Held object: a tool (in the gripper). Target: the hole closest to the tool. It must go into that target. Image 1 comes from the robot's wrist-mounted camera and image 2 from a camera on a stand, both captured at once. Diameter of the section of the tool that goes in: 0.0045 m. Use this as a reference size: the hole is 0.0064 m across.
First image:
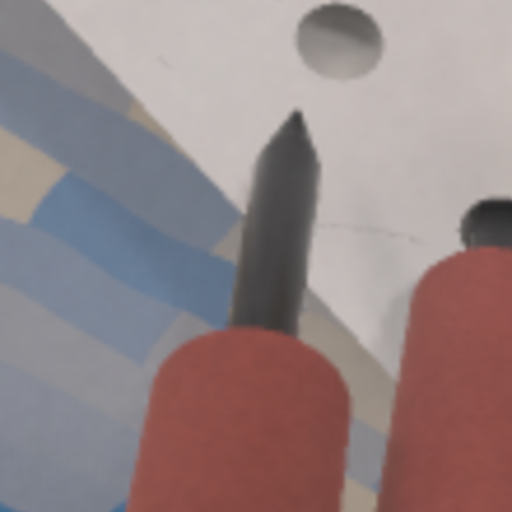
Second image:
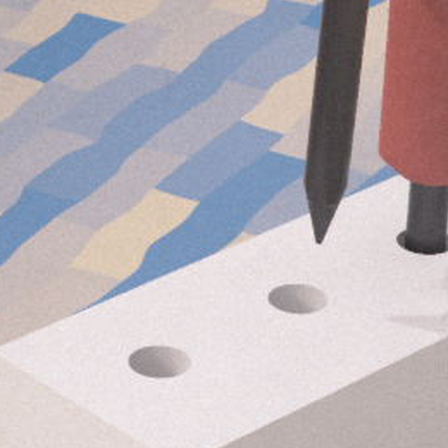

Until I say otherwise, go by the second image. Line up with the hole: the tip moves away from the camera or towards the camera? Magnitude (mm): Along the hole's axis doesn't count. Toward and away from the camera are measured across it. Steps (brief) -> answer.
The second image: tip at (318, 242), hole at (297, 298)
The first image: tip at (296, 113), hole at (339, 42)
Let g be the gap along the axis, d the offset away from the second image's camera, and s the offset to the right in the second image
s ≈ 1.8 mm
In the second image it looks 5.8 mm out along the axis: 0.87 g + 0.49 d = 5.8
In the first image it looks -1.7 mm across the axis (right is positive): 1.0 d + 0.05 s = -1.7
Solving: g = 7.7 mm, d = -1.8 mm
So: Away, 1.8 mm
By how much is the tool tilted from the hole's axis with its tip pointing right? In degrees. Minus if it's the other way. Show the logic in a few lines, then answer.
Tip at (318, 242)
20 mm back along its center line: (339, 61)
If it were straight, that would be at (330, 64)
The difference has a component of 8.4 px right
At about 10.15 px/mm, that's 8.4 / 10.15 = 0.8 mm
Its tail end leans asin(0.8 / 20) = 2° that way, so its tip points left
So: -2
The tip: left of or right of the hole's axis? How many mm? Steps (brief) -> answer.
Tip at (318, 242), hole at (297, 298)
Gap along the axis ≈ 7.7 mm
Pushed straight in, it lands at (314, 308)
Its miss has a component of 17.0 px right
Scale that way ≈ 9.61 px/mm
Offset = 17.0 / 9.61 = 1.8 mm
So: Right, 1.8 mm
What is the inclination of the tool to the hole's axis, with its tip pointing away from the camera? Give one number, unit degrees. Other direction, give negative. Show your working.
Tip at (318, 242)
20 mm back along its center line: (339, 61)
If it were straight, that would be at (330, 64)
The difference has a component of 4.6 px away from the camera
At about 4.24 px/mm, that's 4.6 / 4.24 = 1.1 mm
Its tail end leans asin(1.1 / 20) = 3° that way, so its tip points towards the camera
So: -3
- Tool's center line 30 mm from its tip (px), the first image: (253, 394)
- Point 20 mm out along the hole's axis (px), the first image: (302, 193)
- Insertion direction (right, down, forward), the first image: [0.00, -0.57, 0.82]
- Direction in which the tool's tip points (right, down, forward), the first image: [-0.04, -0.61, 0.79]
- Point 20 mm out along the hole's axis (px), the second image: (308, 126)
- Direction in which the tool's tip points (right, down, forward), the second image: [-0.06, 0.88, 0.47]
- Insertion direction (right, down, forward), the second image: [-0.01, 0.86, 0.52]
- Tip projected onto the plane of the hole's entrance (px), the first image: (311, 57)
